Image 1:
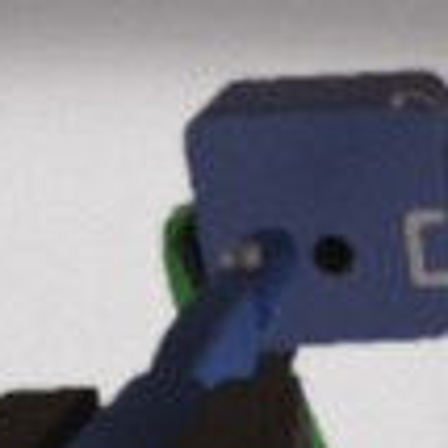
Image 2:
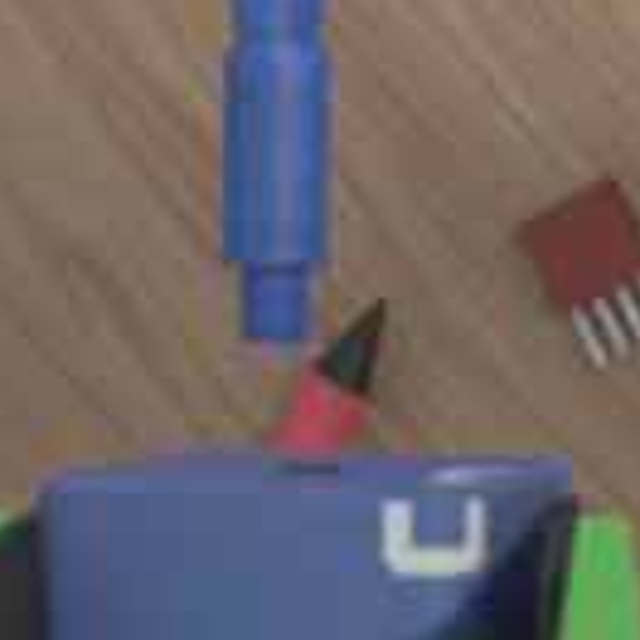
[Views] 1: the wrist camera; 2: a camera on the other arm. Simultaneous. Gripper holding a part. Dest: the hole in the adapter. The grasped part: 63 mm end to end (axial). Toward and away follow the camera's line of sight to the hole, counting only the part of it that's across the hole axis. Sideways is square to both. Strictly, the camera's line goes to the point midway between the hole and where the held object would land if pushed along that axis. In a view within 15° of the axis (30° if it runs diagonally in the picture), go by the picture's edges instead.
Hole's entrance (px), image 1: (333,255)
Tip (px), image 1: (277,245)
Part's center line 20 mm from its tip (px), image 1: (235,312)
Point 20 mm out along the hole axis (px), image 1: (300,319)
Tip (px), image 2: (273,344)
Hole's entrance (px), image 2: (311,470)
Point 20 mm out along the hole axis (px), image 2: (313,159)
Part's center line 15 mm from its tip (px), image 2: (275,120)
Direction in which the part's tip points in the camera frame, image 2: [-0.01, 1.00, 0.05]
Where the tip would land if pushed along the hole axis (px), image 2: (273,463)
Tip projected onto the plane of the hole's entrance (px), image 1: (291,223)
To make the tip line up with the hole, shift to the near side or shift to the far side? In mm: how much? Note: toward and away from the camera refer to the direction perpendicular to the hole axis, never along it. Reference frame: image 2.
Near side, 5.4 mm
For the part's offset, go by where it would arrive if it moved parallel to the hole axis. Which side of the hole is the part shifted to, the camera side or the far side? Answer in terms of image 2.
The far side, 5.4 mm.
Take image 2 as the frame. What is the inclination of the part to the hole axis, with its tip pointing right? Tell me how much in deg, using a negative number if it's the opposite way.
0
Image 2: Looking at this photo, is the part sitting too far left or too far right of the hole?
It's sitting too far left.
